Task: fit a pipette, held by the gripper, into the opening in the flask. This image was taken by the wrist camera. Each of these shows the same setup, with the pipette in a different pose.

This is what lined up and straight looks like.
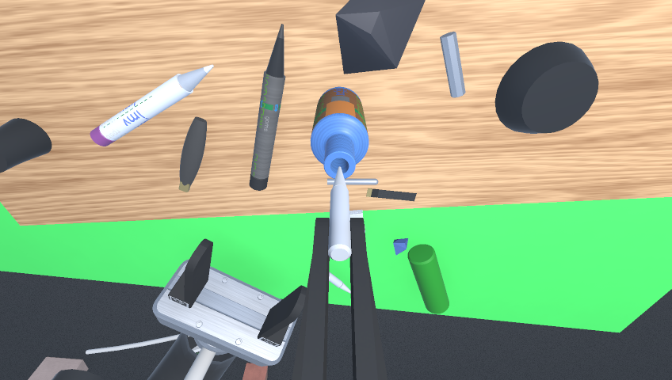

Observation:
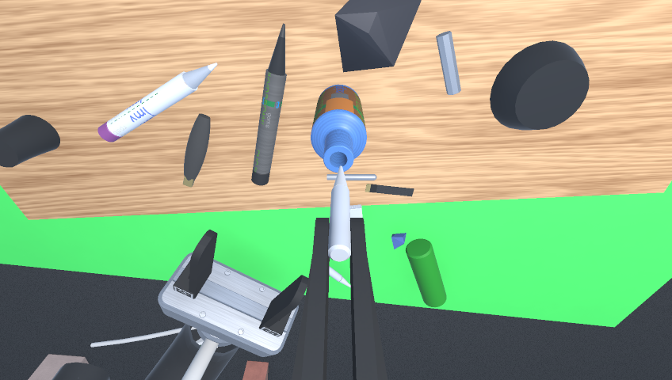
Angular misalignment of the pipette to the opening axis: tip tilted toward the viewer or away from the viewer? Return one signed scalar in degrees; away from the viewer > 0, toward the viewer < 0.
-0.5
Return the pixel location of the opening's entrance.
[338, 159]
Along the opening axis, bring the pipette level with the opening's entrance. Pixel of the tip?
[340, 157]

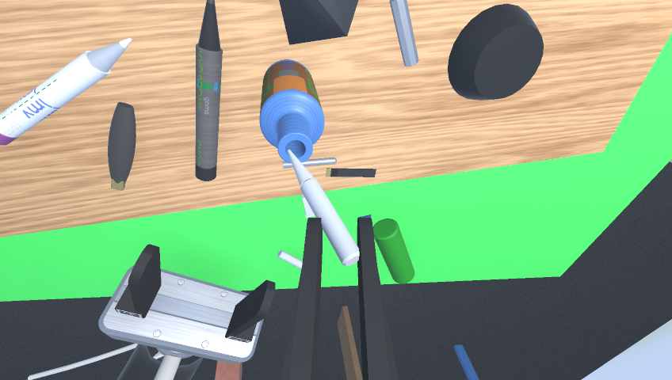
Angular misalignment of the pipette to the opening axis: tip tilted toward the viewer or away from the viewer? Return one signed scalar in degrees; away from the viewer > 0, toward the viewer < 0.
-14.4
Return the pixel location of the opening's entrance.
[295, 149]
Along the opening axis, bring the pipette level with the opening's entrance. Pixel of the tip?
[288, 150]

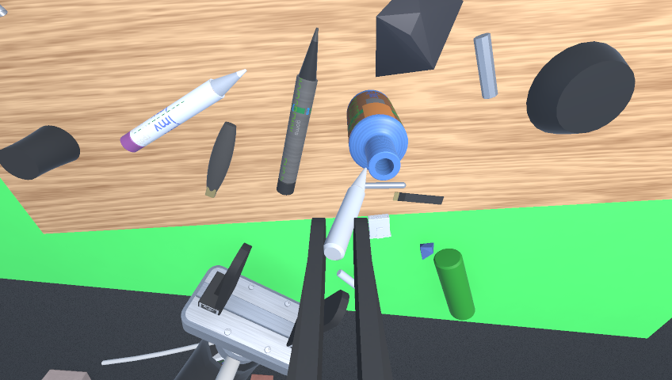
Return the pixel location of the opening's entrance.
[384, 166]
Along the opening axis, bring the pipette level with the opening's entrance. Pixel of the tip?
[365, 167]

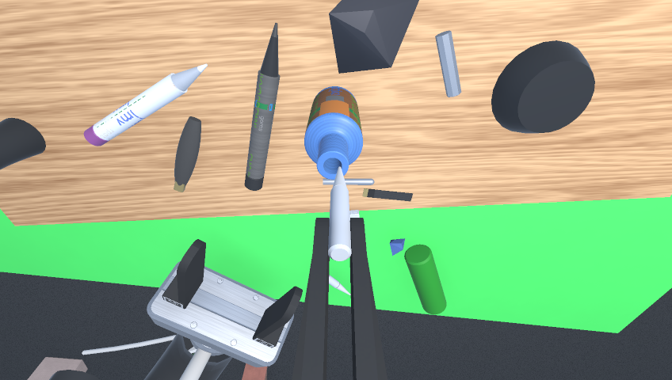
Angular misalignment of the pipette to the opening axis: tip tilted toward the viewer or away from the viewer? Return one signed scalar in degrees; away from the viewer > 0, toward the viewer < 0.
0.0
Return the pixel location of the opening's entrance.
[332, 166]
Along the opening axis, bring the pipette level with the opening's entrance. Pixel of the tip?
[339, 167]

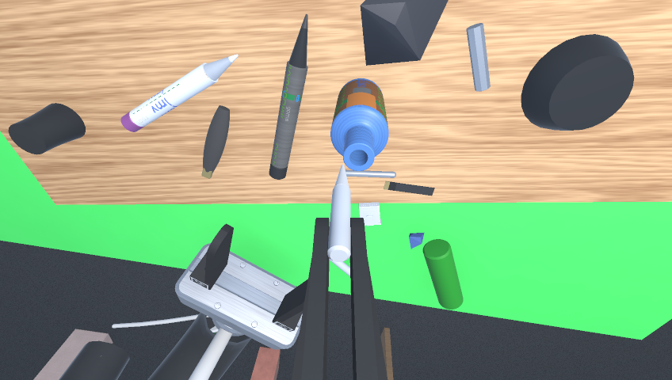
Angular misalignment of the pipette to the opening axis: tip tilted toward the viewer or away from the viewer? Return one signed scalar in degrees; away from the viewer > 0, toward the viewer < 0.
0.1
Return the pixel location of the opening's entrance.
[358, 157]
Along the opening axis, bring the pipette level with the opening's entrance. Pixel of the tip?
[343, 160]

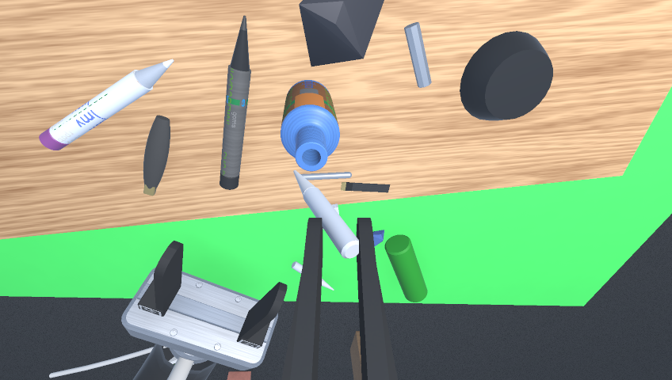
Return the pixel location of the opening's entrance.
[311, 157]
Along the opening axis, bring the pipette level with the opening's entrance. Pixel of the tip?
[295, 165]

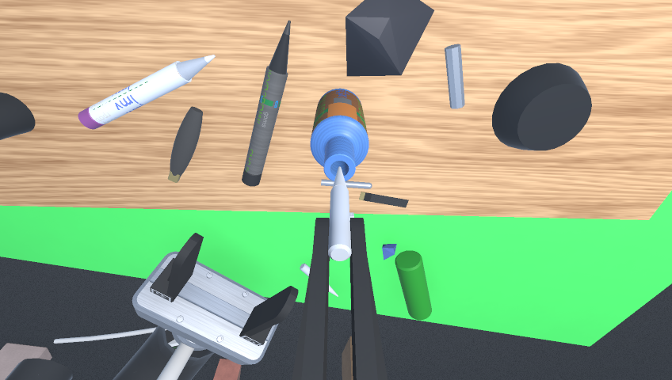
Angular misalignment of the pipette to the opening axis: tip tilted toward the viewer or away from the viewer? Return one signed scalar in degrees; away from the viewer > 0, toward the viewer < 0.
0.0
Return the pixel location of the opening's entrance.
[339, 169]
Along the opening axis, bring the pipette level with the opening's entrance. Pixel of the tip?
[339, 167]
